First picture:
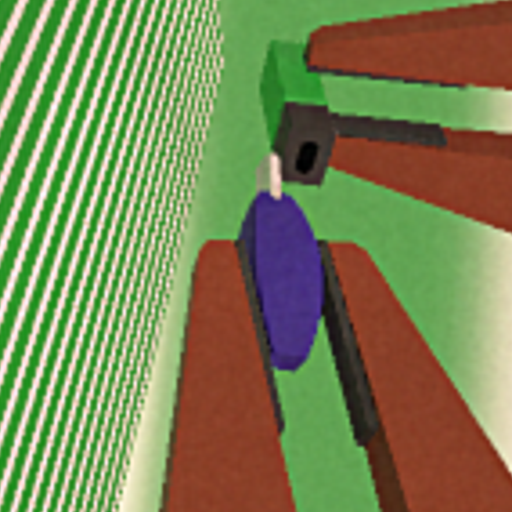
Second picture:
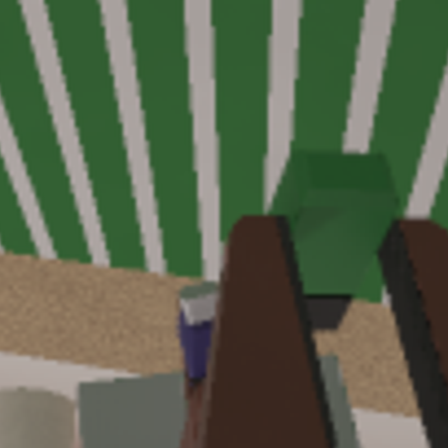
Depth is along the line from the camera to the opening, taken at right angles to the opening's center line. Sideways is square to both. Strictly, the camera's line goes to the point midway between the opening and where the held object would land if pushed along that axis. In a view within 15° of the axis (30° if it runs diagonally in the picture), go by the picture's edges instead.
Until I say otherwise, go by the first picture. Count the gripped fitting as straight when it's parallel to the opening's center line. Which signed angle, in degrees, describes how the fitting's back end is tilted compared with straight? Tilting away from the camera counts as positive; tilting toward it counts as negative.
+18°
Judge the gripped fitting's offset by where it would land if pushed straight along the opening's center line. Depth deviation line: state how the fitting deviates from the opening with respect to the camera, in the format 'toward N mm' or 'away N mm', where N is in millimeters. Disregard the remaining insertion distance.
toward 9 mm
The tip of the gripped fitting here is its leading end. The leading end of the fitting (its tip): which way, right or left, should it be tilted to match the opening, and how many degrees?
Left, 5°
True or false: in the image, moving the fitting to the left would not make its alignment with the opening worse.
False
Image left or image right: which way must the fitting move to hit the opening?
Image right
